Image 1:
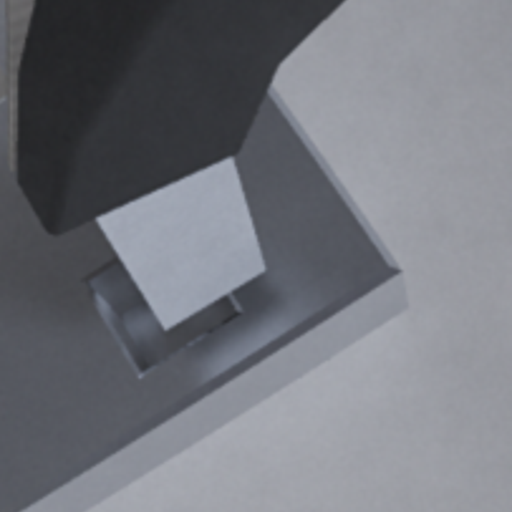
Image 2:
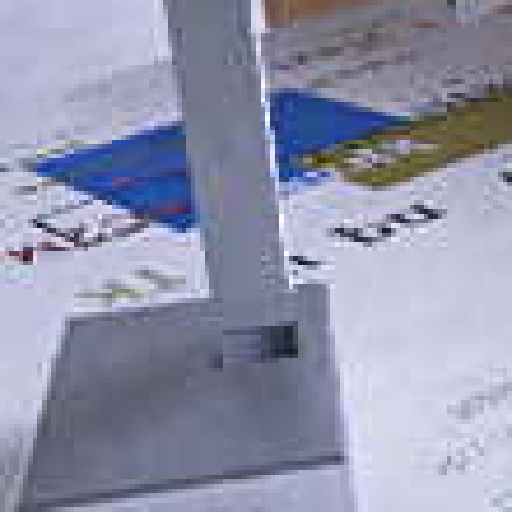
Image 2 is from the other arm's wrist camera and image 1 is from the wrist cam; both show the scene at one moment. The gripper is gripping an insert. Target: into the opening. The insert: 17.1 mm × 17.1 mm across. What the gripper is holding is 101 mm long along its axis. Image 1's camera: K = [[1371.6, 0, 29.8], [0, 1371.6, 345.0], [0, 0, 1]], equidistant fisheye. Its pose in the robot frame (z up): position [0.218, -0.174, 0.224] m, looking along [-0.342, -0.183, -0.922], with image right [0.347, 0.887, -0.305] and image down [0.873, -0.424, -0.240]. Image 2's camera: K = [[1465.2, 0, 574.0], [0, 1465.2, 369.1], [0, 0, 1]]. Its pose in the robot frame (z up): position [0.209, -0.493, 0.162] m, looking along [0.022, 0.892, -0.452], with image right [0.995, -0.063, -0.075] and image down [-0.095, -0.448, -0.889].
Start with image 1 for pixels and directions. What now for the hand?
Swing the insert's tail end 3° left, pivoting on its bottom. Move the insert 6.6 mm left and 2.7 mm down in the image. Then guide it straight in.
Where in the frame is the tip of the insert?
(186, 252)
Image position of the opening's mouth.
(160, 295)
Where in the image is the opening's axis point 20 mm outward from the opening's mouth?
(129, 257)
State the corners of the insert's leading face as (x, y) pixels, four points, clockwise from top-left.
(109, 236), (207, 177), (265, 270), (165, 330)
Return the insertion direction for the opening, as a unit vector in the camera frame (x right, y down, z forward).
[0.31, 0.24, 0.92]
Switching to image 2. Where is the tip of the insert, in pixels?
(251, 284)
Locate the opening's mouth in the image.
(256, 344)
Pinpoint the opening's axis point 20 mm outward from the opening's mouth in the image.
(240, 263)
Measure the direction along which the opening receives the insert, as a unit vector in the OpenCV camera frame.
[0.07, 0.89, 0.45]
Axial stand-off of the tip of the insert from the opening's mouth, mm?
11.7 mm
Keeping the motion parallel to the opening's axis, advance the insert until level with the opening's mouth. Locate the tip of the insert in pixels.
(260, 331)
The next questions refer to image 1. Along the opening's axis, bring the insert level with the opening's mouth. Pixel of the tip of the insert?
(201, 275)
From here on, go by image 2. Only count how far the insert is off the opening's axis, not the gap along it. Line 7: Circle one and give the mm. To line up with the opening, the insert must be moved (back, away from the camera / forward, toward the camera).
Forward, toward the camera, 7.0 mm
